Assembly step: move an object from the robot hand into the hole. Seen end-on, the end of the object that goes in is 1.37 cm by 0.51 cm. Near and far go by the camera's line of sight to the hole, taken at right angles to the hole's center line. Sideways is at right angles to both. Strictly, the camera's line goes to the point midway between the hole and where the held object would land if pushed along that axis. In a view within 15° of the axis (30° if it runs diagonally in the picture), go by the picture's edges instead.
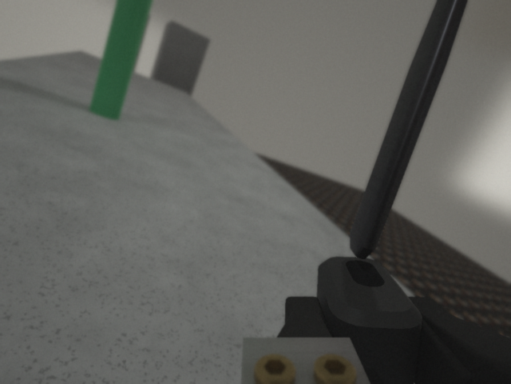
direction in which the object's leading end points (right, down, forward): [-0.27, 0.94, 0.20]
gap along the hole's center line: 0.0034 m
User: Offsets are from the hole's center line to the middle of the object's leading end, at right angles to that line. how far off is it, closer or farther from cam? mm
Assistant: farther, 4.8 mm
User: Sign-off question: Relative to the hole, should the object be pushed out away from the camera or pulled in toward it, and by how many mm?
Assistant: In toward the camera, 4.8 mm
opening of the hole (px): [363, 272]
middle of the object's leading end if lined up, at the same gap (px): [364, 260]
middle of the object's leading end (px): [357, 253]
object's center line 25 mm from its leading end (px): [387, 171]
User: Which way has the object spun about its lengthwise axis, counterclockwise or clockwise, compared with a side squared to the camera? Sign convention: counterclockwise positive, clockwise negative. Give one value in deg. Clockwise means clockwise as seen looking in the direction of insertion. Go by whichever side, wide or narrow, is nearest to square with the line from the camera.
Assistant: +21
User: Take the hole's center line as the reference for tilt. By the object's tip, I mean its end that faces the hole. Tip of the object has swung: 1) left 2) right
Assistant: 1
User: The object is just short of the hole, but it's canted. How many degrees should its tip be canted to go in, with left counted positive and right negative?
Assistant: -15°
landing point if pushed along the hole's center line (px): [356, 264]
